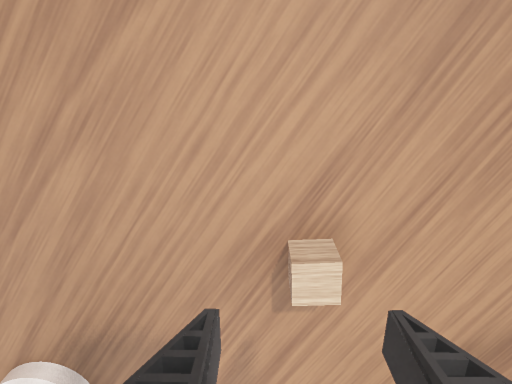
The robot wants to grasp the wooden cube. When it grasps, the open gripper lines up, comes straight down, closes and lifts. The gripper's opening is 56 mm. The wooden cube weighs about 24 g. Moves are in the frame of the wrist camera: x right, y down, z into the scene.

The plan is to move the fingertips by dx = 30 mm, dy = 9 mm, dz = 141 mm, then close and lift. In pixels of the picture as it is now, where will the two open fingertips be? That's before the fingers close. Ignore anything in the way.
(279, 265) and (352, 265)

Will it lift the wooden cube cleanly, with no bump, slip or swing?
Yes
